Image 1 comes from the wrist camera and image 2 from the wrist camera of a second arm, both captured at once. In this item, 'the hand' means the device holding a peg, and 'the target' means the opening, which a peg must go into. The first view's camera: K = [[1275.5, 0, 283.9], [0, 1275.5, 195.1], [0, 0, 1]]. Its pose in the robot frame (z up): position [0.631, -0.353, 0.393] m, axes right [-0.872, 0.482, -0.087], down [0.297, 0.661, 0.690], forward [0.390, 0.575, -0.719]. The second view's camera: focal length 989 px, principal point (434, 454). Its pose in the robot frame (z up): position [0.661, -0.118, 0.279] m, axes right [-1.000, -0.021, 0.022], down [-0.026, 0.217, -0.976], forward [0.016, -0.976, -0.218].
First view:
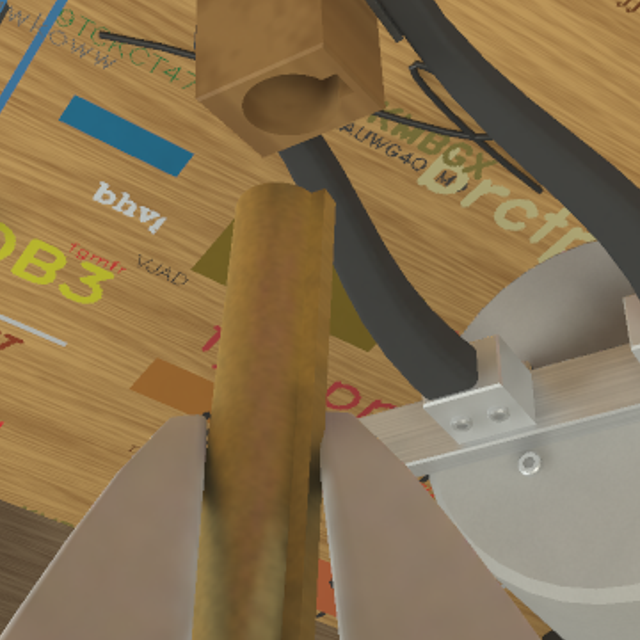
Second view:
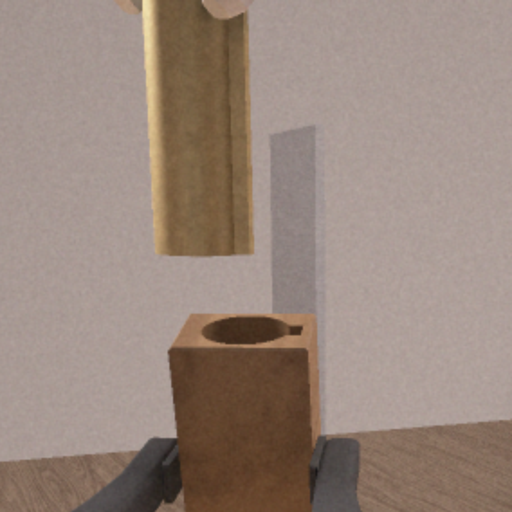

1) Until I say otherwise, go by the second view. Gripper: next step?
Tilt the peg's rear end 3 degrees left and 10 degrees toward the camera, pivoting on its leading end. Turn it 4 degrees counterclockwise, as seen from its rear end. Shift the peg 0.58 cm right and 0.34 cm away from the camera. Then slide it straight in.
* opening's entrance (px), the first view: (291, 105)
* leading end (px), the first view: (279, 212)
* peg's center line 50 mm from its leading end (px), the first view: (247, 565)
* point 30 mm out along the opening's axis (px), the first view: (299, 304)
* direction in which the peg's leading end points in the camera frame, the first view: [0.06, -0.72, 0.69]
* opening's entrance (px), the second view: (245, 329)
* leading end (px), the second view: (197, 253)
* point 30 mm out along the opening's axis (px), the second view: (230, 117)
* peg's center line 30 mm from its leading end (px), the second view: (188, 18)
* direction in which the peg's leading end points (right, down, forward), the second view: [-0.02, 0.96, 0.26]
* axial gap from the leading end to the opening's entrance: 1.25 cm
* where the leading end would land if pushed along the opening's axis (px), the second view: (205, 339)
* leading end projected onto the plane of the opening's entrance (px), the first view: (276, 135)
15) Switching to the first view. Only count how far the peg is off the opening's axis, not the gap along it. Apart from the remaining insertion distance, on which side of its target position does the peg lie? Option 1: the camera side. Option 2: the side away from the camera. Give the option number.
2
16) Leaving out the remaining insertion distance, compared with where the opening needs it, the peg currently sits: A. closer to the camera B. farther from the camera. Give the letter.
B
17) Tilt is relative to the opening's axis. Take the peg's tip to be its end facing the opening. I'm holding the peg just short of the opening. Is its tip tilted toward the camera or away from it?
Away from the camera.
